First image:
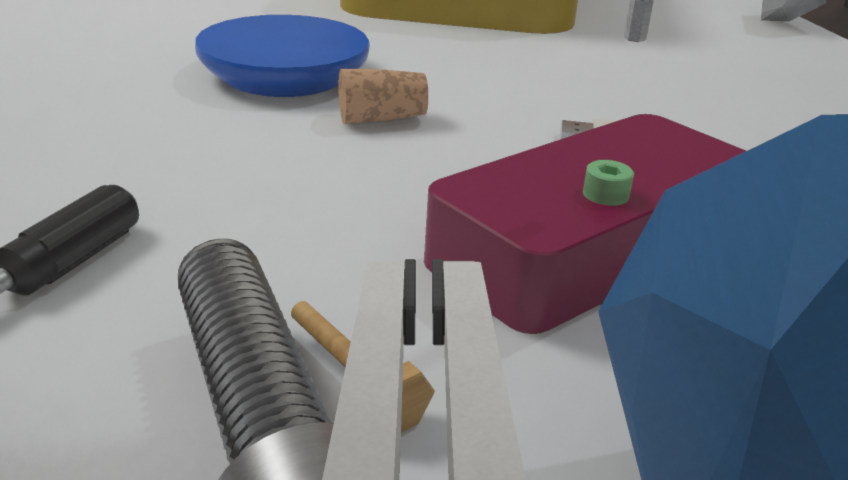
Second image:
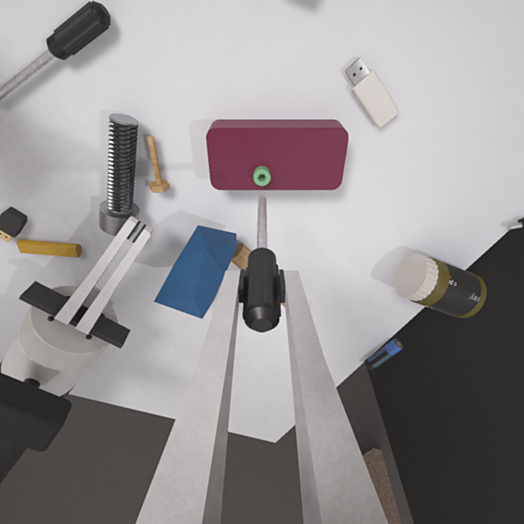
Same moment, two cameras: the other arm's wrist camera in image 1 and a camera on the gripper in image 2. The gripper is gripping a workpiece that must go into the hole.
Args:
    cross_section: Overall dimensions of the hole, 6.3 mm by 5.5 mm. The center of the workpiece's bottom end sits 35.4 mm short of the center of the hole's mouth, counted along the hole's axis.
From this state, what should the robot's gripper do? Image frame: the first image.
It's lined up and straight, so push it straight in.
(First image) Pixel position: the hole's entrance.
[610, 169]
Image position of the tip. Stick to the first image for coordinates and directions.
[634, 39]
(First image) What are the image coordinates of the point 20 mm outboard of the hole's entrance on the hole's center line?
[623, 98]
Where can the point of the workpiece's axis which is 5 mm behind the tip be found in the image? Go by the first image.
[638, 19]
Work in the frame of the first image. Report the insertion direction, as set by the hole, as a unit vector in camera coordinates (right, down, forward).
[-0.05, 0.86, 0.51]
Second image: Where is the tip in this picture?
[262, 199]
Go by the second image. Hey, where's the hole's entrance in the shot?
[262, 178]
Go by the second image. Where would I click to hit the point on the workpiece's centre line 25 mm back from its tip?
[262, 218]
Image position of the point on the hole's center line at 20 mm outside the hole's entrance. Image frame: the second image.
[262, 189]
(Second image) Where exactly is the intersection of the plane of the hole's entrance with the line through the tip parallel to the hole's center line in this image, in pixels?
[262, 178]
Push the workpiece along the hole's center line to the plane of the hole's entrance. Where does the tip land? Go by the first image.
[610, 169]
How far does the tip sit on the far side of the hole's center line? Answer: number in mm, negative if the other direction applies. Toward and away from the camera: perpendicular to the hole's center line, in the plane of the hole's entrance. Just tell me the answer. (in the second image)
-0.1
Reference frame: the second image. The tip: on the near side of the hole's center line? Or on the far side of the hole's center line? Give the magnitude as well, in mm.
0.1 mm to the near side
